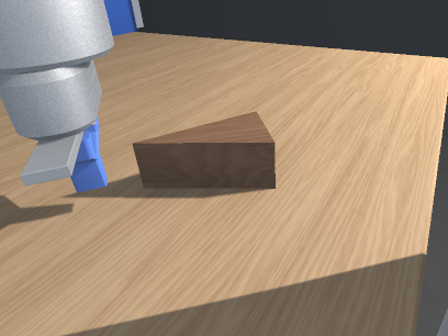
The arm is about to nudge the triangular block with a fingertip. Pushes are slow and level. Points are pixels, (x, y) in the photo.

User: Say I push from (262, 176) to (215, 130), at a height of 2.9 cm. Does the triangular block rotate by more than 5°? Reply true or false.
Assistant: true
